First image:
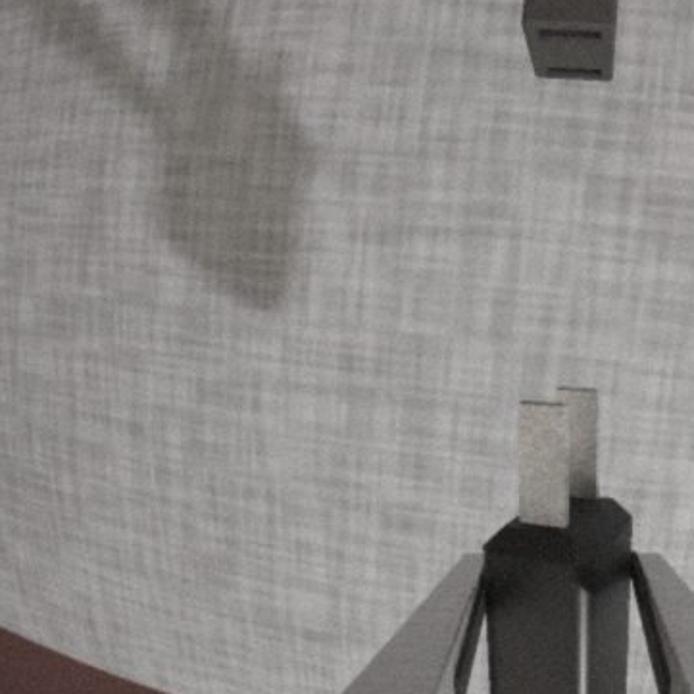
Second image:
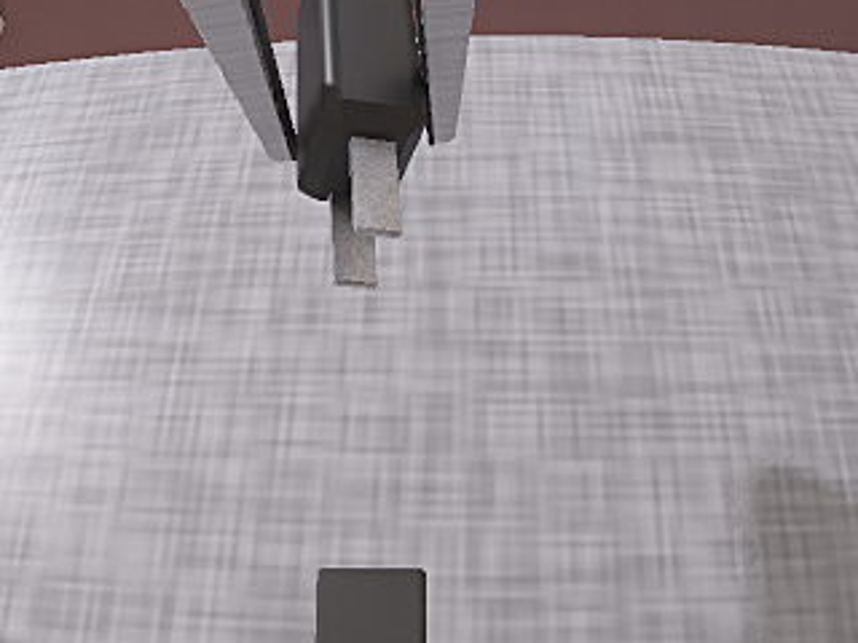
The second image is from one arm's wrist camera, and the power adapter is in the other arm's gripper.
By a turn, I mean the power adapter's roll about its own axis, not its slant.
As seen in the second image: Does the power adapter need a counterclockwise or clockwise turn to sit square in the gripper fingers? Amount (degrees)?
counterclockwise, 21 deg
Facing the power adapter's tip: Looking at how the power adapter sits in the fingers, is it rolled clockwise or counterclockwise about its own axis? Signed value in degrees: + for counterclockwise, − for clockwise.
-21
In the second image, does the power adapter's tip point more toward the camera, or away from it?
toward
